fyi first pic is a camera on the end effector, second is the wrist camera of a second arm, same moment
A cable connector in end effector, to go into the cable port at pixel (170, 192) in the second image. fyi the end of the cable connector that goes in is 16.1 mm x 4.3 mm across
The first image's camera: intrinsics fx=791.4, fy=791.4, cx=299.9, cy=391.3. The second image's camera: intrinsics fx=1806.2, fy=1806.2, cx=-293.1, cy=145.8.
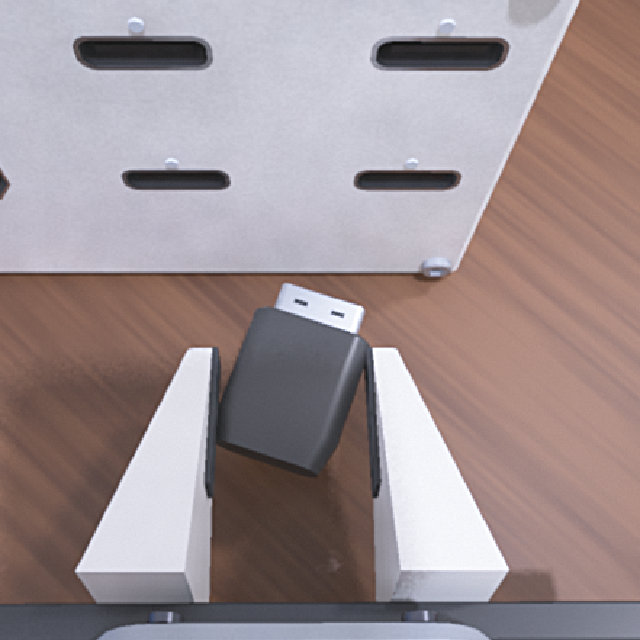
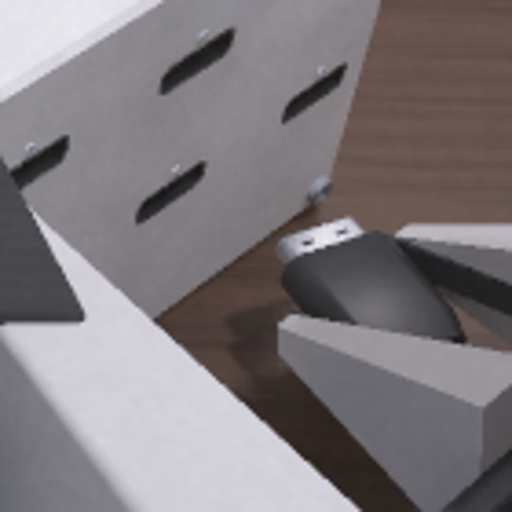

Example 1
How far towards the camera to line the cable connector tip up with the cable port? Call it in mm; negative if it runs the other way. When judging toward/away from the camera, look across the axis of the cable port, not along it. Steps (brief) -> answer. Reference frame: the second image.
The second image: tip at (313, 234), cable port at (170, 192)
The first image: tip at (323, 299), cable port at (176, 179)
Let g be the gap along the axis, d the offset away from the second image's camera, and s the offset downward in the second image
s ≈ -8.4 mm
In the second image it looks 25.1 mm out along the axis: 0.92 g + 0.39 d + 0.01 s = 25.1
In the first image it looks 28.0 mm across the axis (right is positive): 0.77 d - 0.64 s = 28.0
Solving: g = 14.9 mm, d = 29.4 mm
Final answer: +29.4
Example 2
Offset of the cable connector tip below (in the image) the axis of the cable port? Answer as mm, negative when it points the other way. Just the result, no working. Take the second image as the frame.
-8.4
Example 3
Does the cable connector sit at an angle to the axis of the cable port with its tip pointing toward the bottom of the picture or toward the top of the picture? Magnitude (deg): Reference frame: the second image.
14 deg up
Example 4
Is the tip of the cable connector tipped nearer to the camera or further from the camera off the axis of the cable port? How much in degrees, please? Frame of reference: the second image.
13 deg further
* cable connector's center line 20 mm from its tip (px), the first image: (288, 396)
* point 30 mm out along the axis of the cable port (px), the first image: (168, 345)
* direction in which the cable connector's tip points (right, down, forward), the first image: [0.32, -0.90, 0.29]
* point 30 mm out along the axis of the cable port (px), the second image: (309, 290)
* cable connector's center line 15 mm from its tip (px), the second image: (361, 291)
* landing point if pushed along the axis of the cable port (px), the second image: (249, 190)
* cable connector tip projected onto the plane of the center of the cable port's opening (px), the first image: (322, 227)
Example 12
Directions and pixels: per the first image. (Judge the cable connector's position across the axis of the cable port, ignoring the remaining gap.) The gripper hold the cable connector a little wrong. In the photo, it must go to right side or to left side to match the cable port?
Left side
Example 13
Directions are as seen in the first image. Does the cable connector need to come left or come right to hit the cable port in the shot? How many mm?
Left, 26.4 mm
